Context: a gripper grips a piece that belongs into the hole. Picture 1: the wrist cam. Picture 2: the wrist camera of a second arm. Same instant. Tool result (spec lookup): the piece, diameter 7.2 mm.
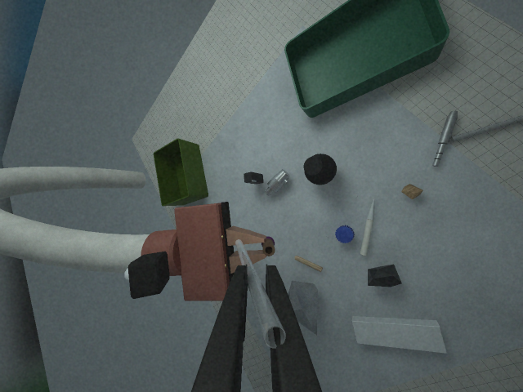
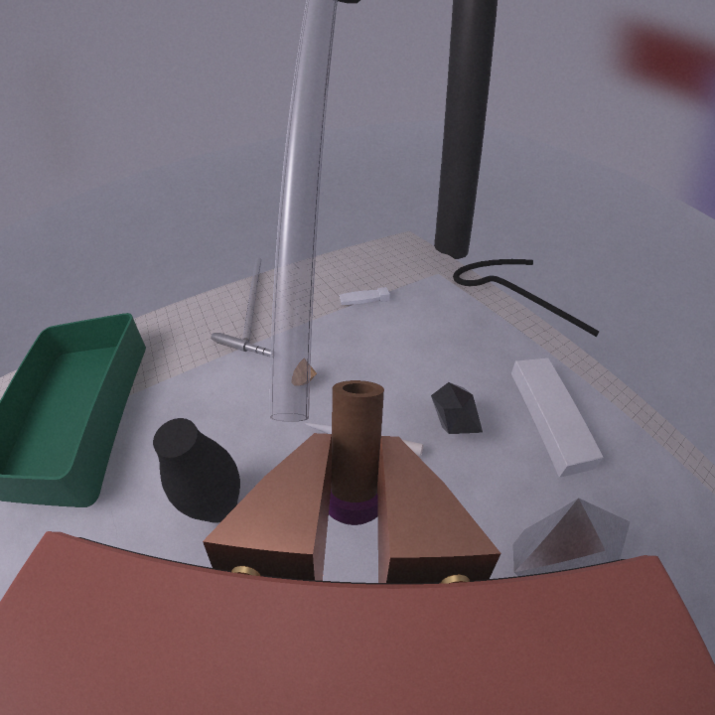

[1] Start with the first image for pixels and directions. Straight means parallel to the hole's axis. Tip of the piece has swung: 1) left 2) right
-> 1
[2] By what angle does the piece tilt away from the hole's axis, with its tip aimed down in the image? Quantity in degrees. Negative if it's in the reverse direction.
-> 1
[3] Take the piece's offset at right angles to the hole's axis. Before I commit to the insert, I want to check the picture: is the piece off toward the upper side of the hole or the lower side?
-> It's off toward the upper side in the picture.
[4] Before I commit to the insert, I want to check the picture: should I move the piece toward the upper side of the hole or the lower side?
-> Move it toward the lower side in the picture.
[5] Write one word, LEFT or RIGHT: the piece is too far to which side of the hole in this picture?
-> LEFT
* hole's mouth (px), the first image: [268, 250]
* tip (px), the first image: [238, 242]
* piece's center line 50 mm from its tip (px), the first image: [243, 254]
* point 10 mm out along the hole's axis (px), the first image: [269, 252]
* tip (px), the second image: [289, 417]
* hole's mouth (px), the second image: [358, 388]
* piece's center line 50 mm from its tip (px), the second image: [303, 151]
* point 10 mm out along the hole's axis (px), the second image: [359, 350]
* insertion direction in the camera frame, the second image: [-0.04, 0.97, 0.25]
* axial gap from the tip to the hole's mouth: 4.5 mm
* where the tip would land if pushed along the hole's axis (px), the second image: [289, 439]
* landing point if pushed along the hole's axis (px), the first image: [239, 241]
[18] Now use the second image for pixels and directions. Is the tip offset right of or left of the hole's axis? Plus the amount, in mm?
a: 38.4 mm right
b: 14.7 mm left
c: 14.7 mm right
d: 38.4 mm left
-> b
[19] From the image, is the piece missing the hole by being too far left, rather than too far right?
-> Yes
